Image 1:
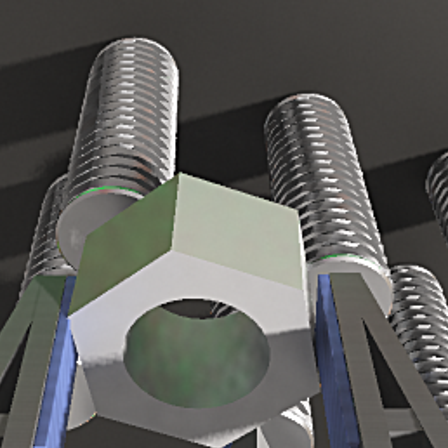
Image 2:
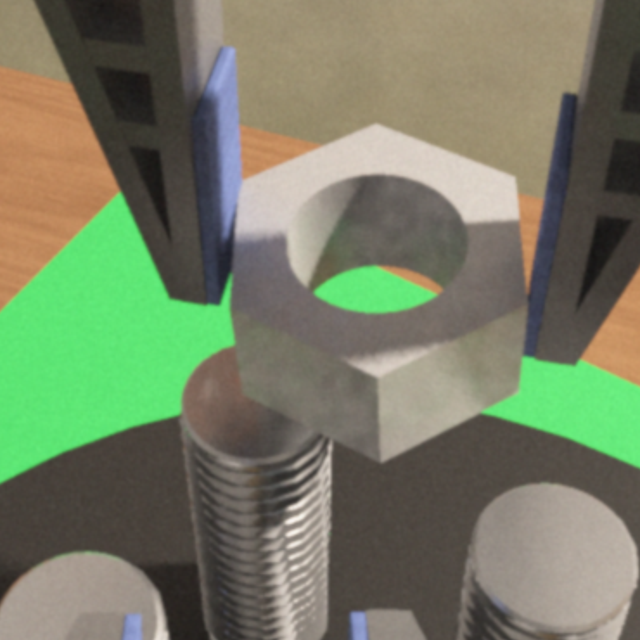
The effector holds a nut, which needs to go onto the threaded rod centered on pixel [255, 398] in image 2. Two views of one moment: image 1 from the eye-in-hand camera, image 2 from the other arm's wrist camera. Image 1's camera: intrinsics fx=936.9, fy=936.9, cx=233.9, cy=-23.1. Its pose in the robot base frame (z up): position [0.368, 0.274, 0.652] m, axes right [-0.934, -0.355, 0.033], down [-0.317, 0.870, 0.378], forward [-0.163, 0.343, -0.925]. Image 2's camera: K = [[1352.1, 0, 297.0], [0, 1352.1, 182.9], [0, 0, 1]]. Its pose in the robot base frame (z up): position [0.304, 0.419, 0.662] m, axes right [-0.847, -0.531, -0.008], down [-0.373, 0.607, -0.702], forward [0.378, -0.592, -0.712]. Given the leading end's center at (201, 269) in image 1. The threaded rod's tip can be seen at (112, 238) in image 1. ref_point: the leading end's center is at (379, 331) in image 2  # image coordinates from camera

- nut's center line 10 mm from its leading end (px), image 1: (197, 330)
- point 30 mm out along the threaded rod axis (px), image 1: (87, 421)
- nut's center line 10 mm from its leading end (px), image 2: (377, 265)
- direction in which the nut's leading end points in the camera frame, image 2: [0.06, 0.68, 0.73]
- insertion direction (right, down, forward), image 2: [0.01, 0.70, 0.71]
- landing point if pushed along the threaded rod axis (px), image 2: (376, 393)
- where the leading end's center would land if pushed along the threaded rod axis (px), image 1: (201, 218)
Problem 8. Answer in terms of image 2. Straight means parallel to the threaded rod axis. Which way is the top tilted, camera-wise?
Toward the camera.
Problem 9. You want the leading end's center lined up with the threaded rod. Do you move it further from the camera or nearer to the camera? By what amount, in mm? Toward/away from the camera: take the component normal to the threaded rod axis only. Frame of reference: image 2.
0.7 mm nearer
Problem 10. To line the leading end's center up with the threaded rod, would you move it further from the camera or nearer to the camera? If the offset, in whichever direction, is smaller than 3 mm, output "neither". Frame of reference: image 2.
neither
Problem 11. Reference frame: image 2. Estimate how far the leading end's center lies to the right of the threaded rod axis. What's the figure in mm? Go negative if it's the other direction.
+12.3
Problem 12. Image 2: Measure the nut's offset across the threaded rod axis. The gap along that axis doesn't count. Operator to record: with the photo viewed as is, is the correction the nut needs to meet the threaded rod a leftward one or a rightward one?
Leftward
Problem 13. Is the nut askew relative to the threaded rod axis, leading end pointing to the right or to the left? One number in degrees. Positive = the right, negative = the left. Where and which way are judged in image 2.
+3
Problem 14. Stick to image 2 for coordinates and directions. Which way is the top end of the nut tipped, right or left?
It's tipped left.
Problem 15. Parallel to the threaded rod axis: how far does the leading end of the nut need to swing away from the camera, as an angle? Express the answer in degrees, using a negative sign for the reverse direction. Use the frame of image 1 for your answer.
+2
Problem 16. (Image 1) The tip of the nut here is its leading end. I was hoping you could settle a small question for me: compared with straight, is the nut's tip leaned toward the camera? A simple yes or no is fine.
Yes
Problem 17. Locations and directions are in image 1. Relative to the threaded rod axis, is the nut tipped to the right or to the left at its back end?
left
